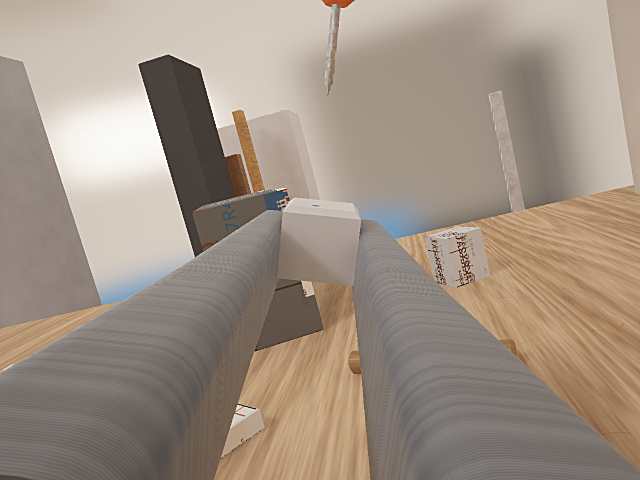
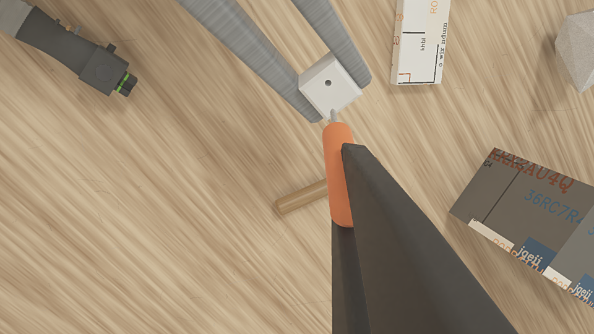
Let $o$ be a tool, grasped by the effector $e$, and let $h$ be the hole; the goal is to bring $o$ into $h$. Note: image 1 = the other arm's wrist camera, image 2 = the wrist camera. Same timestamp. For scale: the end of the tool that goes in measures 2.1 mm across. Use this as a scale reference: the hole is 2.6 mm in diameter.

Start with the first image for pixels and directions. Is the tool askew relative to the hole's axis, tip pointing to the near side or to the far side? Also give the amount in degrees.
0°
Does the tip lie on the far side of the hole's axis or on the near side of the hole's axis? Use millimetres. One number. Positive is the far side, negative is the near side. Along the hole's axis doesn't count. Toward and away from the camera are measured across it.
0.1
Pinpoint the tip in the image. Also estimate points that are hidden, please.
(327, 95)
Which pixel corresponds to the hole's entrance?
(316, 205)
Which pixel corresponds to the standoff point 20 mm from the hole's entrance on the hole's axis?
(324, 121)
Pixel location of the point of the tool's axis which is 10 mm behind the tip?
(331, 49)
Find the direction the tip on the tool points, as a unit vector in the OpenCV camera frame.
[-0.10, 0.97, 0.21]
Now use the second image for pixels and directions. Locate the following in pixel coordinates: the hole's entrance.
(328, 83)
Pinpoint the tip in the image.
(332, 108)
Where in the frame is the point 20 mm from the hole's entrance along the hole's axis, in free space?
(331, 101)
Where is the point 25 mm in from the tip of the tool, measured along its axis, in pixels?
(337, 140)
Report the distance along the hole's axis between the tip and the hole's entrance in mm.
25.9 mm
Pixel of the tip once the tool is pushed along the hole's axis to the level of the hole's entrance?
(328, 83)
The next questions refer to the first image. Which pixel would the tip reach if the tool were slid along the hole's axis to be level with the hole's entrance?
(316, 205)
